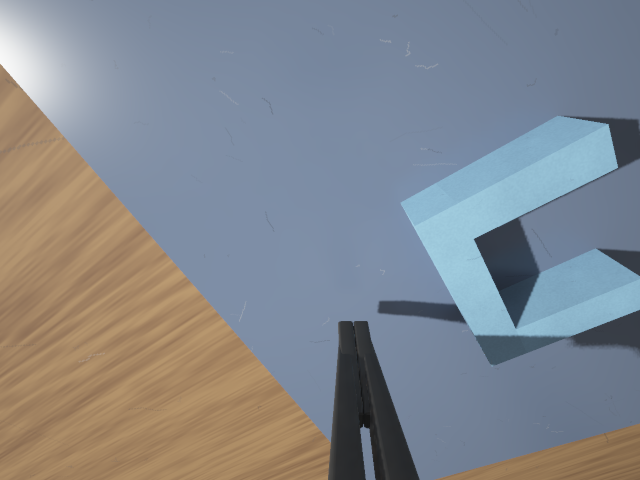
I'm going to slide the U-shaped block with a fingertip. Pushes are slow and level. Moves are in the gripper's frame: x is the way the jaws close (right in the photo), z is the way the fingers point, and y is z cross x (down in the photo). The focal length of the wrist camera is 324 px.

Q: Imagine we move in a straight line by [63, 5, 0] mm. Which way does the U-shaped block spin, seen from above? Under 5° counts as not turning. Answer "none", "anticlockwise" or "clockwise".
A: anticlockwise
